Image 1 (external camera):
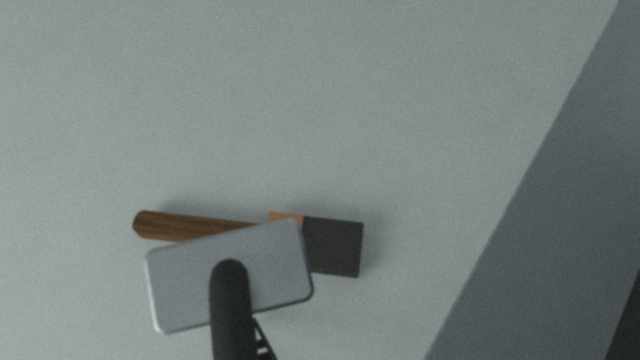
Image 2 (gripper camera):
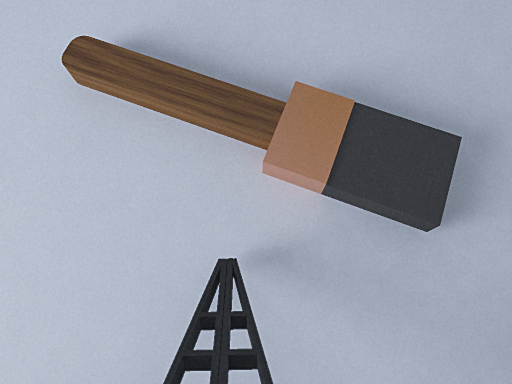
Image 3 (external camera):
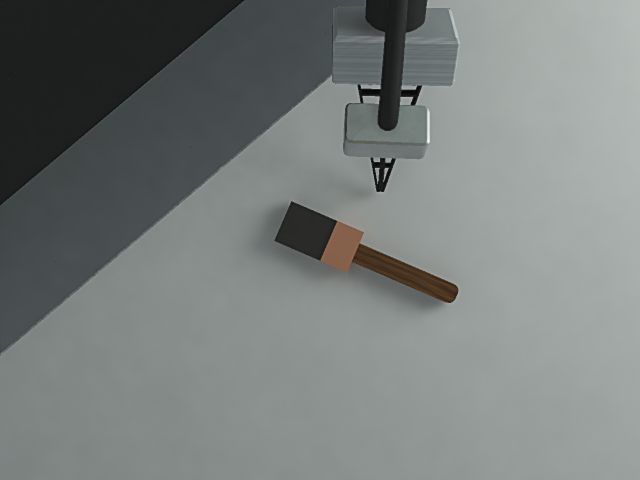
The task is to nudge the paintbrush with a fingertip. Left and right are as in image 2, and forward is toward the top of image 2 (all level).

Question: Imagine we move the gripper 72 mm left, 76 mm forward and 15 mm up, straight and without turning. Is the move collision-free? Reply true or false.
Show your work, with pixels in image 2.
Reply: Path of the gripper's tip: [227, 264] to [49, 68]
Height above the table: 6 mm to 20 mm
Nothing is in the way.
Answer: true

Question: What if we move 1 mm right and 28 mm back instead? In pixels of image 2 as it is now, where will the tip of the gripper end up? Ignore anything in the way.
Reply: [228, 343]

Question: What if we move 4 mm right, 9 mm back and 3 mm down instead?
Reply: [239, 290]

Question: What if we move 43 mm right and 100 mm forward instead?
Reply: [326, 41]
